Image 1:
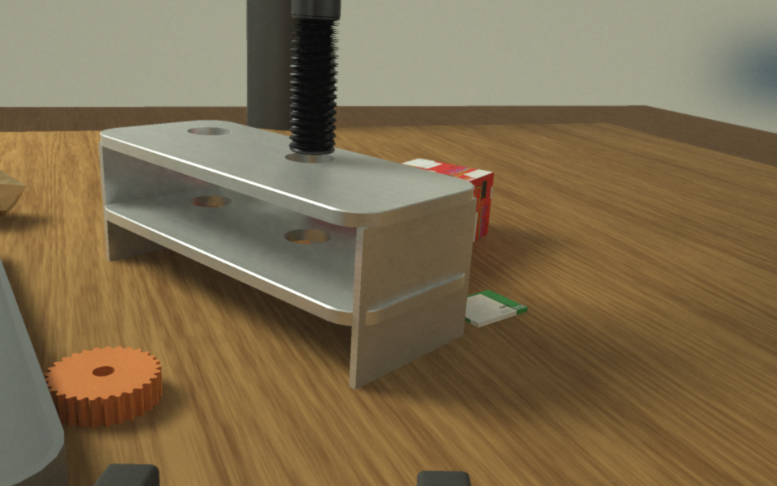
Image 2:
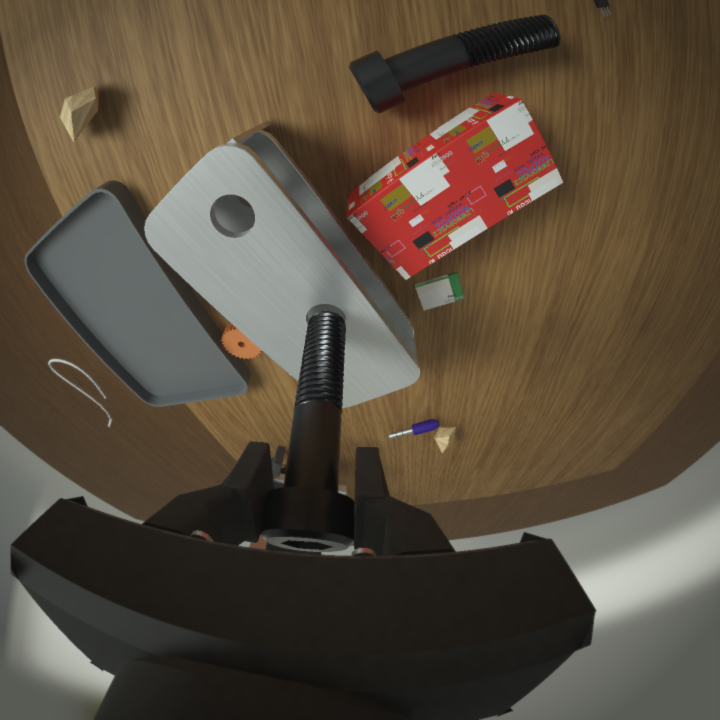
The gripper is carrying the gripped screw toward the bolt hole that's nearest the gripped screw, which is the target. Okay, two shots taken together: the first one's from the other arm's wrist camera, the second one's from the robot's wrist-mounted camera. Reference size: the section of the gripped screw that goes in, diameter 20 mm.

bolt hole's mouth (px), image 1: (309, 157)
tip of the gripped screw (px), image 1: (312, 150)
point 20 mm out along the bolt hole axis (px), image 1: (311, 110)
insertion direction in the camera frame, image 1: [-0.06, 0.95, 0.32]
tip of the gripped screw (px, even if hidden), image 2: (327, 324)
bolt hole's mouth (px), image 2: (326, 319)
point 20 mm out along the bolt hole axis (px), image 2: (322, 347)
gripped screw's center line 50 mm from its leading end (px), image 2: (318, 406)
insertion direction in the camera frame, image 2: [0.02, -0.72, 0.70]
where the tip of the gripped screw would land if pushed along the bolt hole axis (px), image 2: (327, 320)
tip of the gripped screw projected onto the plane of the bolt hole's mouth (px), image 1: (312, 158)
